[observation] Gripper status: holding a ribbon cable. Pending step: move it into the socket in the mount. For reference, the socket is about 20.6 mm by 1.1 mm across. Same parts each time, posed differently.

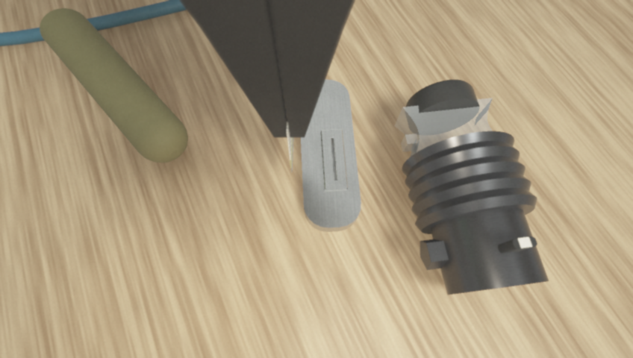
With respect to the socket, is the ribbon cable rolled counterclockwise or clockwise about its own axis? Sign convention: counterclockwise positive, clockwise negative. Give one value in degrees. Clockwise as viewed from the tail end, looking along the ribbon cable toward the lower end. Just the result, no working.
-3

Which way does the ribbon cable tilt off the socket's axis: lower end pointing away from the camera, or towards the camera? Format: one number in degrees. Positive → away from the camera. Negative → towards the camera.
-6

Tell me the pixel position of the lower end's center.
(292, 151)

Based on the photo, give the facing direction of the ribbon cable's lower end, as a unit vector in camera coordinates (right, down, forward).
[-0.01, 0.46, 0.89]

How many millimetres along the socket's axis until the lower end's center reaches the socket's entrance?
8.4 mm

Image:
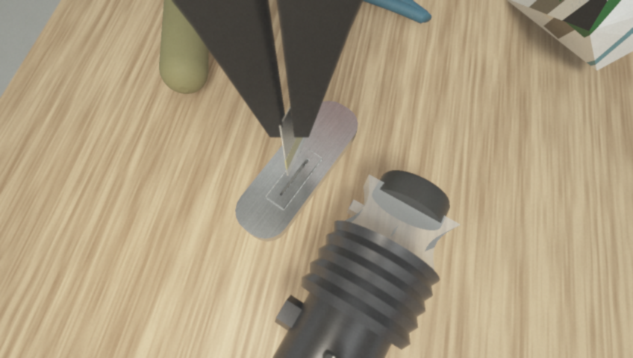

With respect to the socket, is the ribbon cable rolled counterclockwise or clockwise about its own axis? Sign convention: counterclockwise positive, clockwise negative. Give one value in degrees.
16

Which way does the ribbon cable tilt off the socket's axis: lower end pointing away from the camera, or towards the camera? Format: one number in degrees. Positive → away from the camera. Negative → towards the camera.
-16

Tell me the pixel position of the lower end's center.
(296, 156)

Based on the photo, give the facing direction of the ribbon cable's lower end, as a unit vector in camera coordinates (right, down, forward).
[0.02, 0.57, 0.82]

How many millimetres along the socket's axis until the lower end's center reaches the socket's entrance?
11.6 mm

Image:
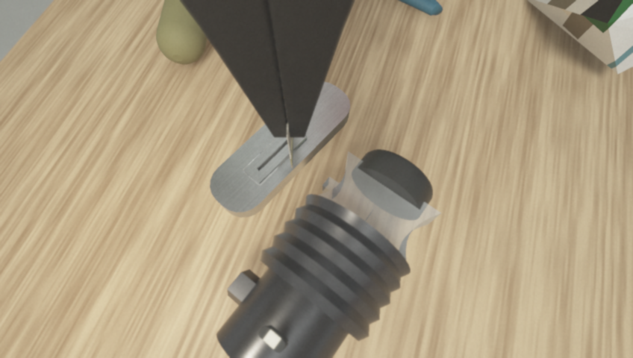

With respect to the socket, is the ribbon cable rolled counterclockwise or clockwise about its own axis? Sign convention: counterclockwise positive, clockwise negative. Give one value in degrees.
41

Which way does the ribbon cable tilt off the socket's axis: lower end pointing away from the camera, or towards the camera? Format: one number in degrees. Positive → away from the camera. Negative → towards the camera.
3

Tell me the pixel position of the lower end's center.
(292, 146)

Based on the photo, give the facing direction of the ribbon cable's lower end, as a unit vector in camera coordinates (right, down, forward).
[-0.01, 0.33, 0.94]

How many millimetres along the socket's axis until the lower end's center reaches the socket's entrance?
1.6 mm

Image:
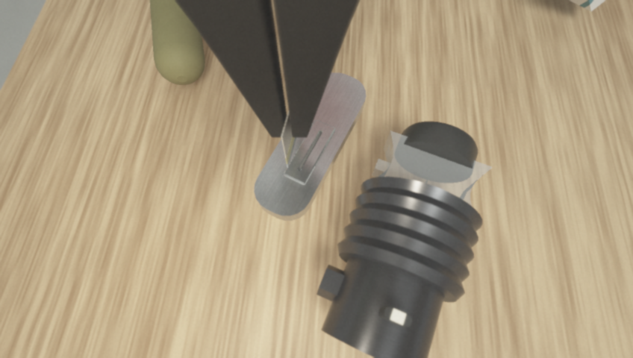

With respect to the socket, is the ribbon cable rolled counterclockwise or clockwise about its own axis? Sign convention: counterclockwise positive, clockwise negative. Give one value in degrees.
14

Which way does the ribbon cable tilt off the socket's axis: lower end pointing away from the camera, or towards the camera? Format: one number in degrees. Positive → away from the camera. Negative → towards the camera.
2

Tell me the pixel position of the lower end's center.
(293, 146)

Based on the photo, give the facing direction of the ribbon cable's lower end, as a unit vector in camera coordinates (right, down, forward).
[-0.01, 0.33, 0.94]

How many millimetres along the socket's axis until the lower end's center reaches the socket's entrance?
2.4 mm

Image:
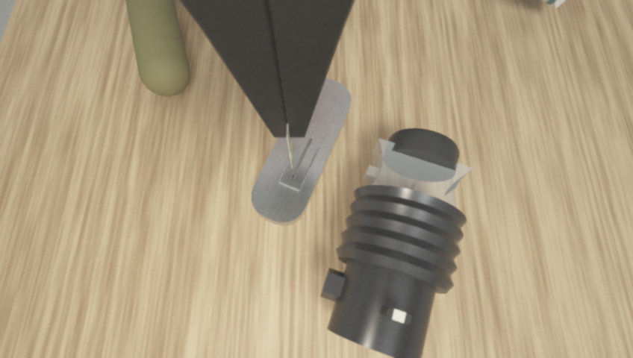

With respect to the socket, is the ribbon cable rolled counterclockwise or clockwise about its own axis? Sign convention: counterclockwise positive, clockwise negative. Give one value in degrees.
23

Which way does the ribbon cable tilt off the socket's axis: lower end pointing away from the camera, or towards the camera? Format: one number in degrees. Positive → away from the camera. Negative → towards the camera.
-1

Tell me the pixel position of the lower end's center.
(292, 146)

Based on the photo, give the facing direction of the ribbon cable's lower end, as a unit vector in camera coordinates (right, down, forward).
[-0.01, 0.33, 0.94]

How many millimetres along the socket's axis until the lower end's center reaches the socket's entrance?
8.9 mm

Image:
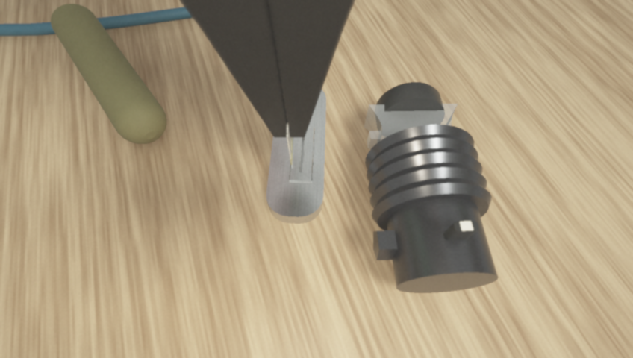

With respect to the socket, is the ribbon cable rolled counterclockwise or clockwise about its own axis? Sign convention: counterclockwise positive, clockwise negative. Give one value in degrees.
2

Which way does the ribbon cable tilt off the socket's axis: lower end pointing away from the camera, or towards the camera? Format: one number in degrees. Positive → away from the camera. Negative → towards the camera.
9

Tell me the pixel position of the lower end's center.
(292, 146)

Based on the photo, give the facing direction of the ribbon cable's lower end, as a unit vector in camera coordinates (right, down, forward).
[-0.01, 0.33, 0.94]

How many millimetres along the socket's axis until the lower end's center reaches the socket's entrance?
10.4 mm

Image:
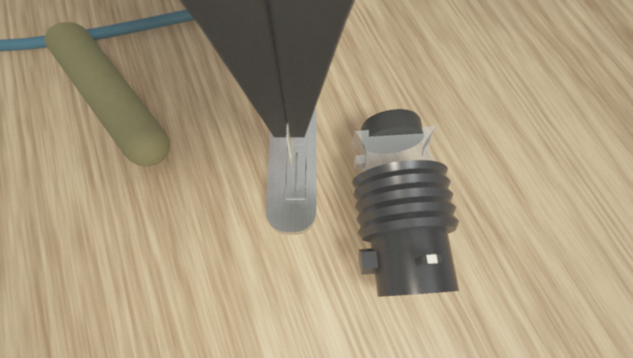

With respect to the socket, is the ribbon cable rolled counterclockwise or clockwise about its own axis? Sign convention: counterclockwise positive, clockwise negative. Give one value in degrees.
0

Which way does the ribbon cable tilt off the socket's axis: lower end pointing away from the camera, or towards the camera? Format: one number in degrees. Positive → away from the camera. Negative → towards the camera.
0

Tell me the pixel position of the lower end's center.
(292, 146)

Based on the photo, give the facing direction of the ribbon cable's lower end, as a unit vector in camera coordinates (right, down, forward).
[-0.01, 0.33, 0.94]

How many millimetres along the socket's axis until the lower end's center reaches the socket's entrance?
29.1 mm

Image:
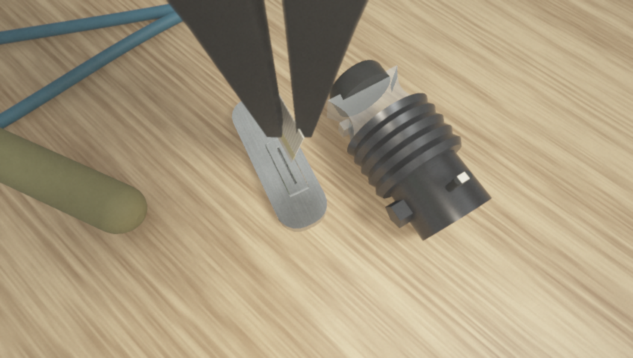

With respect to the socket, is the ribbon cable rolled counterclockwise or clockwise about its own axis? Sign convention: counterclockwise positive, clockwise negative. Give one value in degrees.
4

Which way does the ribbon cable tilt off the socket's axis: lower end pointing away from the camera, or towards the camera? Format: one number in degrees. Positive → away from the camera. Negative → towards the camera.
8

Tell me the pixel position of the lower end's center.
(280, 141)

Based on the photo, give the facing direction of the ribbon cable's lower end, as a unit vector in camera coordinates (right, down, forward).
[-0.21, 0.24, 0.95]

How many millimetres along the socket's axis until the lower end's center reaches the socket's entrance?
21.4 mm
